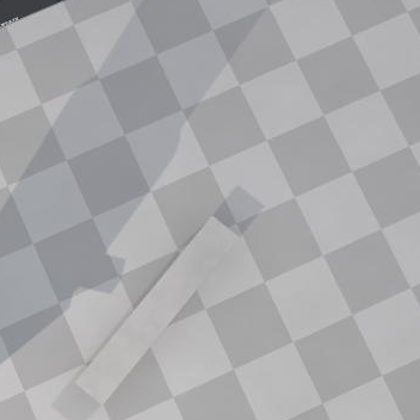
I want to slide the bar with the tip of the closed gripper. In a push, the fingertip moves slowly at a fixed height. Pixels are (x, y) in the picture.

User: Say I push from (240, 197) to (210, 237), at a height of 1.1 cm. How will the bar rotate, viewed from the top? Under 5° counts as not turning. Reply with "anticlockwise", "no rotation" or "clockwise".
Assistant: no rotation

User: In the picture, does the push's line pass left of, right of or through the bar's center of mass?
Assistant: Through it

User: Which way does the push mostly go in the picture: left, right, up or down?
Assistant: down
